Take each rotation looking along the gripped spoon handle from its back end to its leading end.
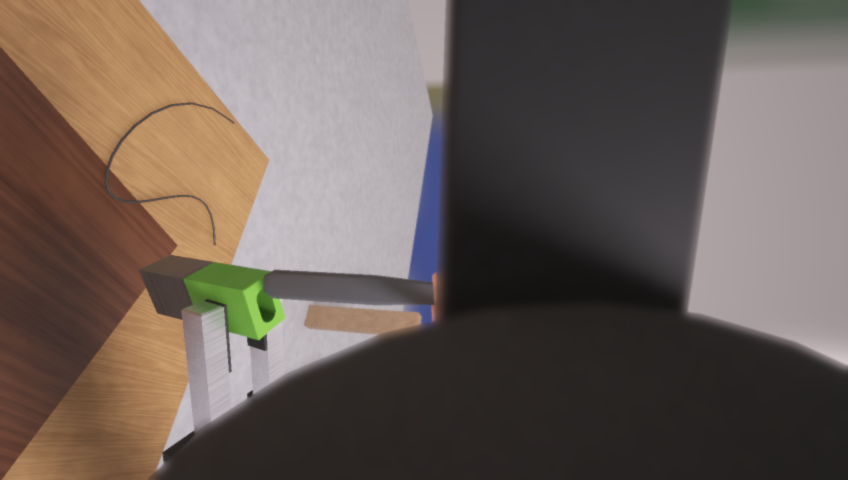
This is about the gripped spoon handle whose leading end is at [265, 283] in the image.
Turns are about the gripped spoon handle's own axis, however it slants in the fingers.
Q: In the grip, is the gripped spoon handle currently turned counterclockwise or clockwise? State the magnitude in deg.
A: clockwise, 13°
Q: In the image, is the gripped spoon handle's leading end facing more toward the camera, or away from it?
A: away
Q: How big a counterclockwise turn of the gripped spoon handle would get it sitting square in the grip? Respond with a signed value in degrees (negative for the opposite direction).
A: 13
